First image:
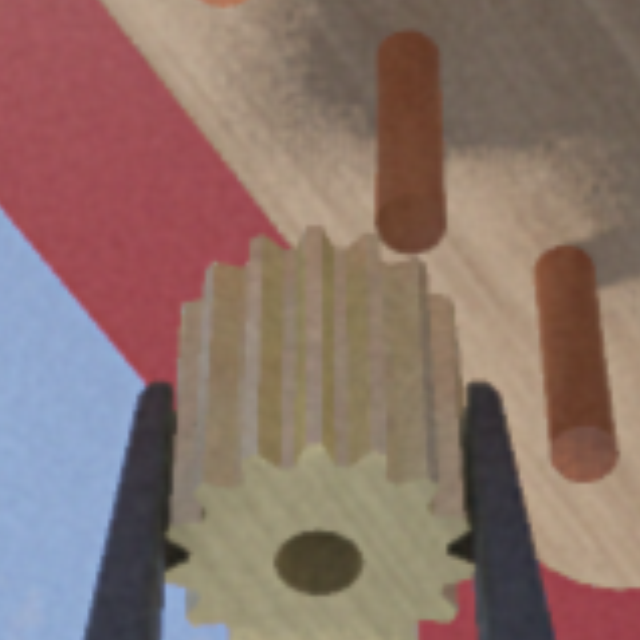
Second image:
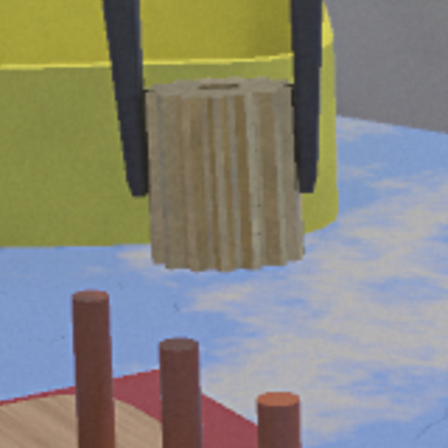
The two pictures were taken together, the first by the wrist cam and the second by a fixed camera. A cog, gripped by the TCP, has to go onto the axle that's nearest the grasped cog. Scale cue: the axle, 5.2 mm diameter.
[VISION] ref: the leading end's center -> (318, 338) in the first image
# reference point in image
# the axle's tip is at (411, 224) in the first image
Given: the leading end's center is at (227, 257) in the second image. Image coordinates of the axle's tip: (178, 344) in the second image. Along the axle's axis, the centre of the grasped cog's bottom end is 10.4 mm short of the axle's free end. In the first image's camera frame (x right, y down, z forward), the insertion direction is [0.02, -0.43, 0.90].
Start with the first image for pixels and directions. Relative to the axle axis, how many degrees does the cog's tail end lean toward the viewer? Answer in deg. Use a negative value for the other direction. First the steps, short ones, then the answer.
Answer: If it were straight, the cog would be seen about 34° from end-on
It's seen about 40° from end-on
Its tail end leans 40 - 34 = 6° away from the viewer, so its leading end points toward the viewer
Final answer: -6
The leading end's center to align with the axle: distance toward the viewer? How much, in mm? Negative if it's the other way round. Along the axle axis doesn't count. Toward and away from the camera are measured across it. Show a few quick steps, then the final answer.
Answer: The first image: leading end at (318, 338), axle at (411, 224)
The second image: leading end at (227, 257), axle at (178, 344)
Let g be the gap along the axis, d the offset away from the first image's camera, and s the offset to the right in the first image
s ≈ -6.4 mm
In the first image it looks 7.7 mm out along the axis: 0.52 g + 0.85 d + 0.03 s = 7.7
In the second image it looks 10.6 mm out along the axis: 0.95 g + 0.32 d + 0.03 s = 10.6
Solving: g = 10.4 mm, d = 2.9 mm
Final answer: +2.9
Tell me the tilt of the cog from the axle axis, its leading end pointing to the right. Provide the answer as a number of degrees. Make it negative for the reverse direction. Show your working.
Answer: Leading end at (318, 338)
20 mm back along its center line: (318, 544)
If it were straight, that would be at (311, 518)
The difference has a component of 6.9 px to the right
At about 16.07 px/mm, that's 6.9 / 16.07 = 0.4 mm
Its tail end leans asin(0.4 / 20) = 1° that way, so its leading end points to the left
Final answer: -1
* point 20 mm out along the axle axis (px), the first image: (413, 385)
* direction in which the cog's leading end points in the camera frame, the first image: [0.00, -0.52, 0.85]
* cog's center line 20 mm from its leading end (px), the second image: (219, 100)
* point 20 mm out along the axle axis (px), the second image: (172, 190)
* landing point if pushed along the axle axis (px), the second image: (230, 337)
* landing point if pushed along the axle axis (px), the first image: (322, 257)
